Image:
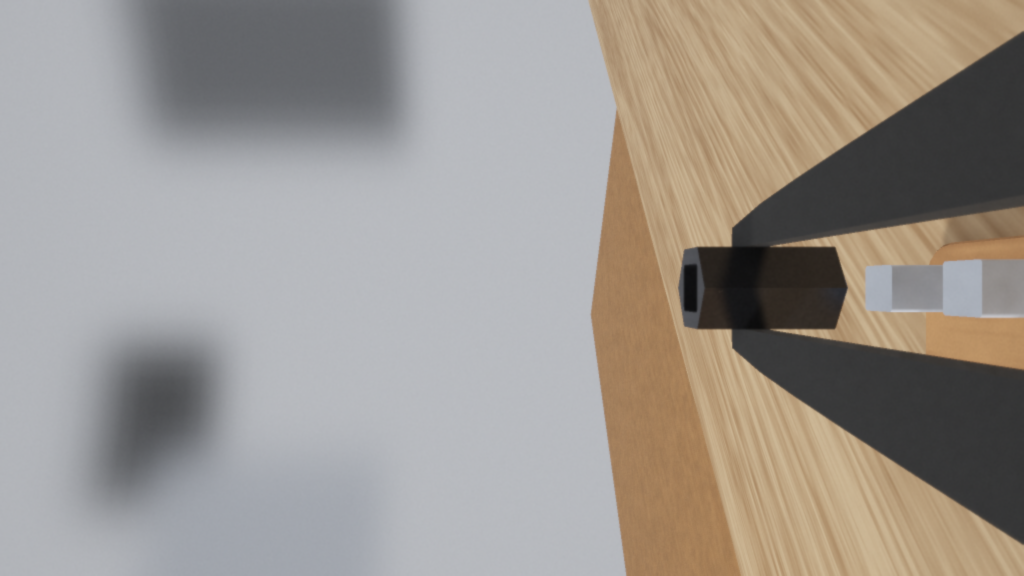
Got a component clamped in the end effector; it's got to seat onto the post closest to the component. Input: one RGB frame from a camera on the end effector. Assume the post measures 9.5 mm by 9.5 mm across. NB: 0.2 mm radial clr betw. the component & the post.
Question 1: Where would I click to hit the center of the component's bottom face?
(824, 287)
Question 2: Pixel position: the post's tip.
(878, 288)
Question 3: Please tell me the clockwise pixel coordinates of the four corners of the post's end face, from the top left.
(865, 266), (891, 264), (891, 312), (865, 310)
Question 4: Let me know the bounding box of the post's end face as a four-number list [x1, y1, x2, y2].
[865, 264, 891, 312]
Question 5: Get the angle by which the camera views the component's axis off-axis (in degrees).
63.7 degrees
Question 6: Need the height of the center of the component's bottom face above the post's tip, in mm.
11.2 mm
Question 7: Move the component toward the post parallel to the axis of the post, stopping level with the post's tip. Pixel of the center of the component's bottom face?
(878, 287)
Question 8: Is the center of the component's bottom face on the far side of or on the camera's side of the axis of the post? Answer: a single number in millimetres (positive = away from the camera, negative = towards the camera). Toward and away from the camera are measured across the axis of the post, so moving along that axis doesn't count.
-0.1
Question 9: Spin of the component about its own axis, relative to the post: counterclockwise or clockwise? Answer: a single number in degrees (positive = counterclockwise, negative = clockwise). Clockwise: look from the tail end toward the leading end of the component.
0.0
